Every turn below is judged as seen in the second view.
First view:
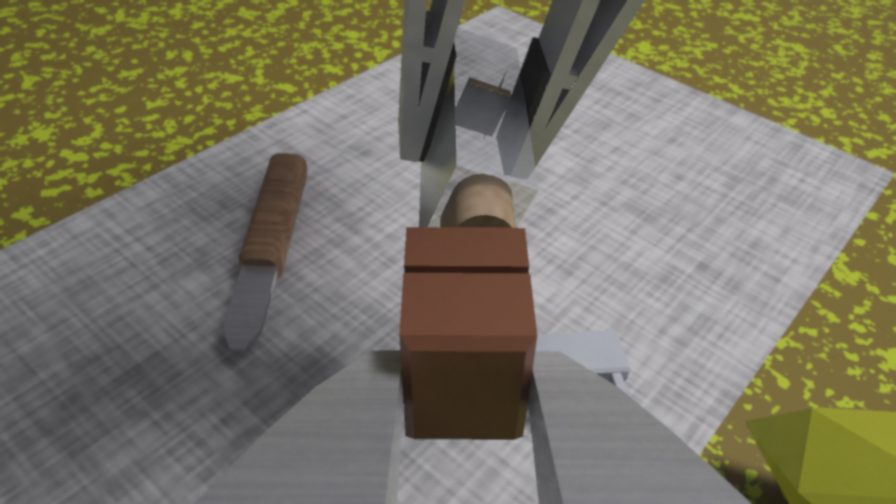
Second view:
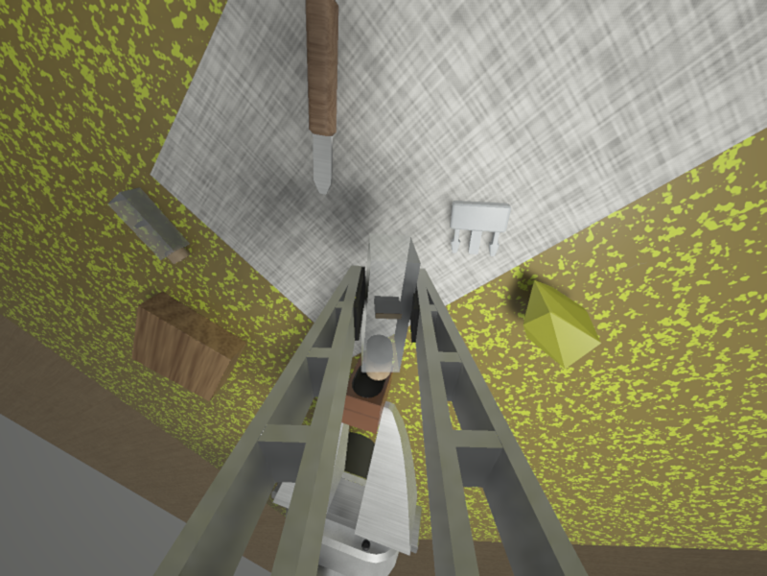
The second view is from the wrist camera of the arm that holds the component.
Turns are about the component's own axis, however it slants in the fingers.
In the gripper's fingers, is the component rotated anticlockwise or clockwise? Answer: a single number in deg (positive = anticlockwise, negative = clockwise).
+6
